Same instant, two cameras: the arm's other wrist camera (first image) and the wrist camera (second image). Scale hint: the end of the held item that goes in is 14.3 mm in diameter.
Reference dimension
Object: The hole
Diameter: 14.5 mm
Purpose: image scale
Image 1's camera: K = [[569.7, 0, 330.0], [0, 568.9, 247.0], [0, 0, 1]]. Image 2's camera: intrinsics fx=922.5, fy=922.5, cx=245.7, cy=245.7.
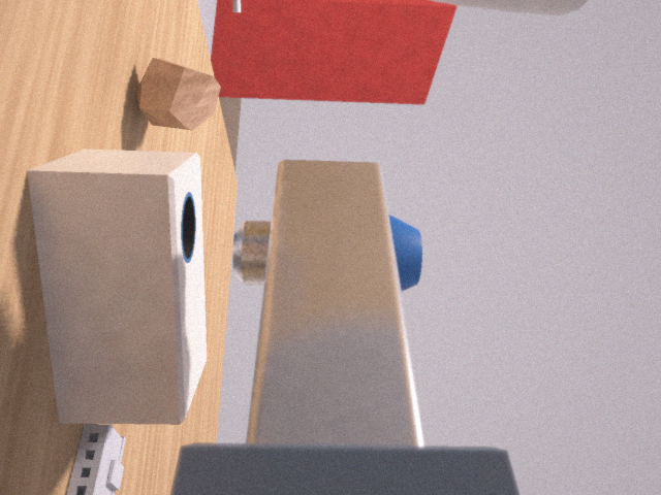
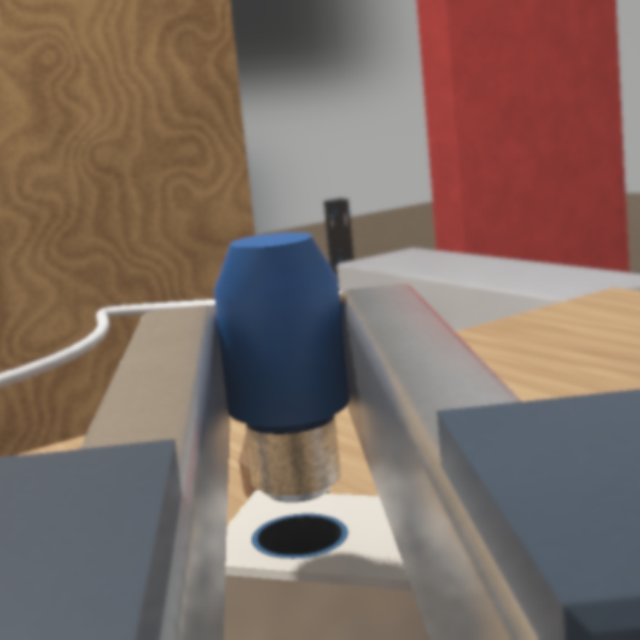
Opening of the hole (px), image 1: [188, 227]
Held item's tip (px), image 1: [235, 252]
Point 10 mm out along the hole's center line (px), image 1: [232, 228]
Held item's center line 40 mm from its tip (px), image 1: [415, 257]
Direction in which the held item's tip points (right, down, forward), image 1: [-1.00, -0.03, -0.04]
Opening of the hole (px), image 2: [299, 535]
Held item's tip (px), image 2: [297, 489]
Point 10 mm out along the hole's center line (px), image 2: [293, 479]
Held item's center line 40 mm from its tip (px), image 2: [271, 241]
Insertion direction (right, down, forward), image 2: [0.11, 0.98, 0.15]
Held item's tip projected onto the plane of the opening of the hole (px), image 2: [304, 558]
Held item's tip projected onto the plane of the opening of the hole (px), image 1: [182, 250]
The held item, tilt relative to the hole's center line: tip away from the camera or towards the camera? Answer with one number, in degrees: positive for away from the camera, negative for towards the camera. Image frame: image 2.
0
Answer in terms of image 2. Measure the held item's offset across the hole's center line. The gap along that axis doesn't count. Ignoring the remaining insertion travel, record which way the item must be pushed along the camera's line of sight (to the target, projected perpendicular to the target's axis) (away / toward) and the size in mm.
Away, 8 mm
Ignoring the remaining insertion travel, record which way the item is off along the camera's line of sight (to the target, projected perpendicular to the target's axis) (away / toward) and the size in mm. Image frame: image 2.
Toward, 8 mm
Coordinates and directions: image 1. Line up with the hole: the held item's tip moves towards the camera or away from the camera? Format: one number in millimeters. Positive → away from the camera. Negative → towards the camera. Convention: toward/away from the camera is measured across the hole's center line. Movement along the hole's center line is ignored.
6
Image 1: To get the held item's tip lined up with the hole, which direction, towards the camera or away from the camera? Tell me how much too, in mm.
Away, 6 mm
